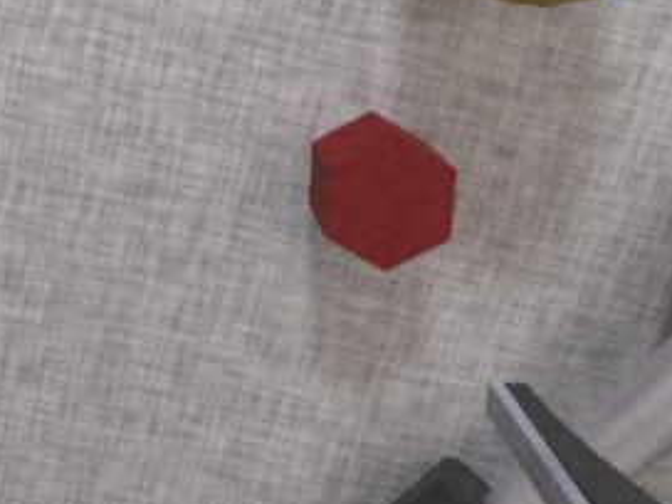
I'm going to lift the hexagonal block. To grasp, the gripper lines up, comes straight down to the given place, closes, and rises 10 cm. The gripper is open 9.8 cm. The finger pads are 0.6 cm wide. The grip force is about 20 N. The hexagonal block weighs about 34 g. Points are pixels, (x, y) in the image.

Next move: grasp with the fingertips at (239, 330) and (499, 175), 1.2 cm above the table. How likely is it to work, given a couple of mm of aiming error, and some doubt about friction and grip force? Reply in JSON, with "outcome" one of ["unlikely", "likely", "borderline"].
{"outcome": "unlikely"}
